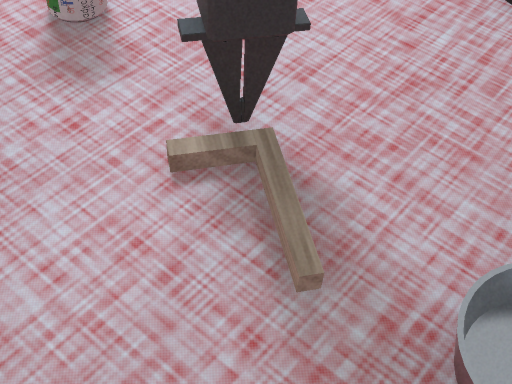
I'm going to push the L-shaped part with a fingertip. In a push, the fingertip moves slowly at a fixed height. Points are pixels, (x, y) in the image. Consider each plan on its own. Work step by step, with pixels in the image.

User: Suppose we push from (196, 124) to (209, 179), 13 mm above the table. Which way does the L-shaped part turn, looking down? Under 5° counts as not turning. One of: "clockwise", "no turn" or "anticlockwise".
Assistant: Center of mass: (259, 185)
Looking along the push, its line passes 33 mm right of the center of mass.
Pushing on the right turns it counterclockwise.
Answer: anticlockwise

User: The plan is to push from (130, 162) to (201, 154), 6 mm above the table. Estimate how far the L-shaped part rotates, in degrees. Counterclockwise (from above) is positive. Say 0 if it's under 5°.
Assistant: Center of mass: (259, 185)
Looking along the push, its line passes 38 mm left of the center of mass.
Pushing on the left turns it clockwise.
Answer: -12

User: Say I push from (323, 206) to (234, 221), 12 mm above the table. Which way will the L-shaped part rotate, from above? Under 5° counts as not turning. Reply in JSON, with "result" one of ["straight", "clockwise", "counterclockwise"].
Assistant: Center of mass: (259, 185)
Looking along the push, its line passes 30 mm left of the center of mass.
Pushing on the left turns it clockwise.
Answer: {"result": "clockwise"}

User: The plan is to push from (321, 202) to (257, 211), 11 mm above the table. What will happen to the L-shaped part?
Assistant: Center of mass: (259, 185)
Looking along the push, its line passes 25 mm left of the center of mass.
Pushing on the left turns it clockwise.
Answer: It slides, and turns clockwise by about 25° (seen from above).

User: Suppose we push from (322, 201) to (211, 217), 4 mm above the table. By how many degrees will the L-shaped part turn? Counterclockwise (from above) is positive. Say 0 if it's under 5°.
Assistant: Center of mass: (259, 185)
Looking along the push, its line passes 19 mm left of the center of mass.
Pushing on the left turns it clockwise.
Answer: -45
